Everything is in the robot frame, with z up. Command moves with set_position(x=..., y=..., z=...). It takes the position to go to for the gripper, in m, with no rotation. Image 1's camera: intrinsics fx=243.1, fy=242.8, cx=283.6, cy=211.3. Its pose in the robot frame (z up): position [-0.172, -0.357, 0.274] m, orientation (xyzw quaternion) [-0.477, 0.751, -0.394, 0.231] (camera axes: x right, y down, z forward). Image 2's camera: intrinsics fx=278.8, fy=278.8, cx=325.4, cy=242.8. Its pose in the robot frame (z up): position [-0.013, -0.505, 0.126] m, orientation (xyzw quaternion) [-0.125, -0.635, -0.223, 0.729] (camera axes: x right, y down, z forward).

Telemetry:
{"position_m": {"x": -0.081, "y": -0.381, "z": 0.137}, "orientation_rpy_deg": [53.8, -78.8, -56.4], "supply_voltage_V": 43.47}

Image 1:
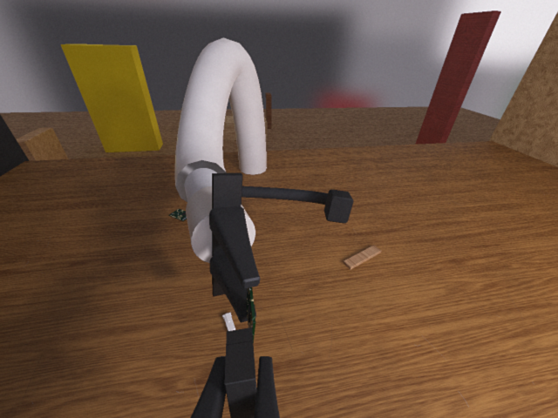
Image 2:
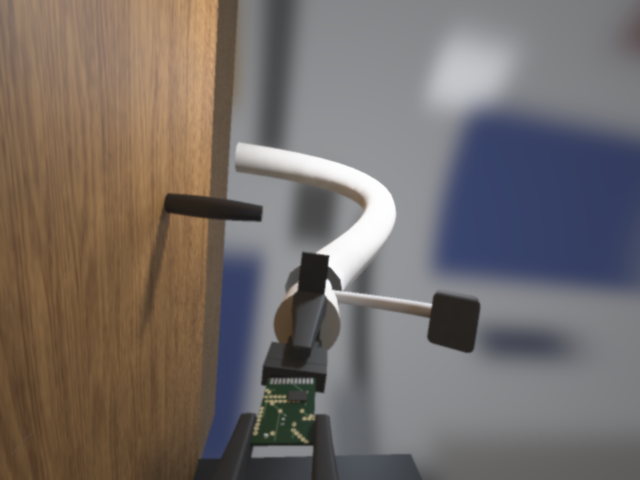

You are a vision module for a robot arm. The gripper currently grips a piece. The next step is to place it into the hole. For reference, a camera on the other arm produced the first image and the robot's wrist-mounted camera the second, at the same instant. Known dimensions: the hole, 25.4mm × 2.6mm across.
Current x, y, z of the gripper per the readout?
{"x": -0.081, "y": -0.381, "z": 0.137}
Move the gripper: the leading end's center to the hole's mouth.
set_position(x=-0.086, y=-0.373, z=0.139)
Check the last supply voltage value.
43.47 V
